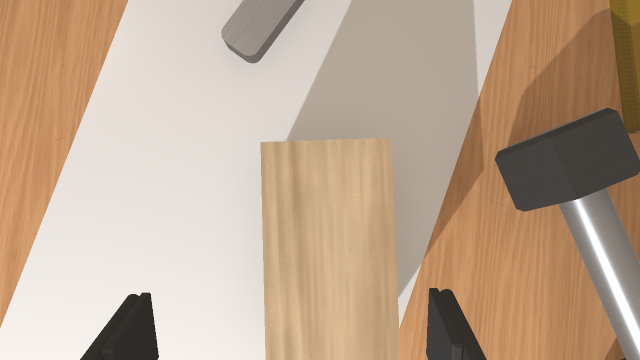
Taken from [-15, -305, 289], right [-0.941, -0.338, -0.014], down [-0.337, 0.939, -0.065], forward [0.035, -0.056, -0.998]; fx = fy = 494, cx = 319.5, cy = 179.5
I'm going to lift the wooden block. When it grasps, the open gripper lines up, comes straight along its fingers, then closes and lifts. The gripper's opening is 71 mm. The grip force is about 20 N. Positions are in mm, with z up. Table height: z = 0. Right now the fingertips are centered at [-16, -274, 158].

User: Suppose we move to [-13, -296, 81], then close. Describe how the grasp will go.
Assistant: The fingers miss it, and close on air.

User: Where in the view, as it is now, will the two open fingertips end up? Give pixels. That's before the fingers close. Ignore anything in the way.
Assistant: [232, 232] and [401, 229]

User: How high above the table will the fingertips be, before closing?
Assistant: 81 mm

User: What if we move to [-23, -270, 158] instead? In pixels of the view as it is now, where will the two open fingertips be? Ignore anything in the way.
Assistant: [173, 350] and [446, 346]

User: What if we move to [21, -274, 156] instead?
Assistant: [29, 275] and [294, 271]

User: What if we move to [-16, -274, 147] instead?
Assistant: [167, 318] and [418, 315]
